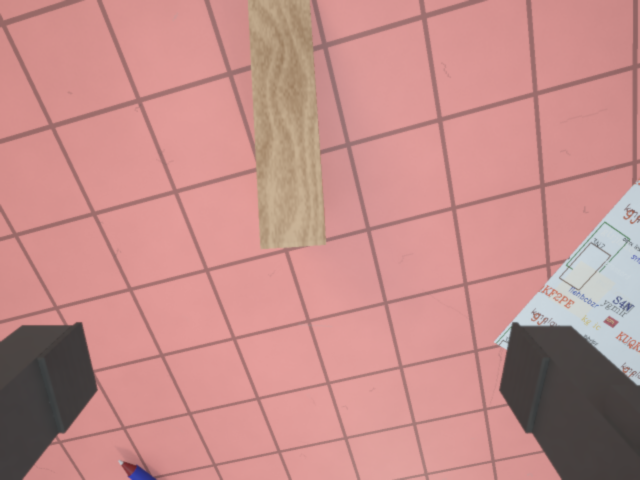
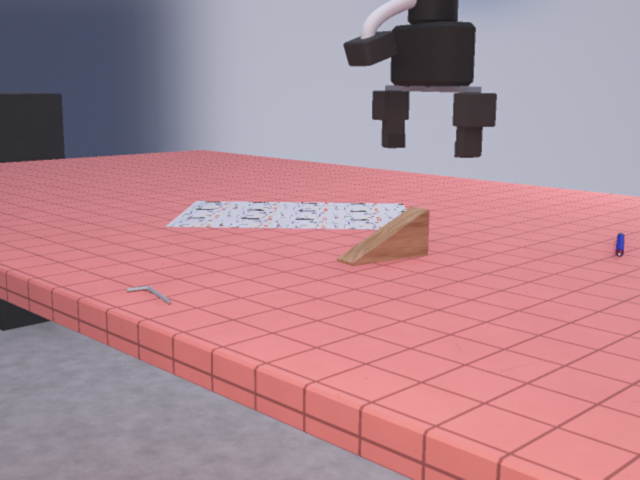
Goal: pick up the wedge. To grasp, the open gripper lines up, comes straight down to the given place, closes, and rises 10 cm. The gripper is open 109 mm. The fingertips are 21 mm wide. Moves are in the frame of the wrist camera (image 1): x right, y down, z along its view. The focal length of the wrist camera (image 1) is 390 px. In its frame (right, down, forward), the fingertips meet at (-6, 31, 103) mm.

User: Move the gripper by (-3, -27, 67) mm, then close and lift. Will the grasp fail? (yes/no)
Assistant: no

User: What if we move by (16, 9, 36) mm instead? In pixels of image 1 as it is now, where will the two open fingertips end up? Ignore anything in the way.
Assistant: (195, 350) and (501, 350)

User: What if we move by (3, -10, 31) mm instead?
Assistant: (154, 299) and (471, 300)

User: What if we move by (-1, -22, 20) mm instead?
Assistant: (125, 268) and (471, 269)

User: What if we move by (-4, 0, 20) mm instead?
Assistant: (116, 337) and (462, 337)
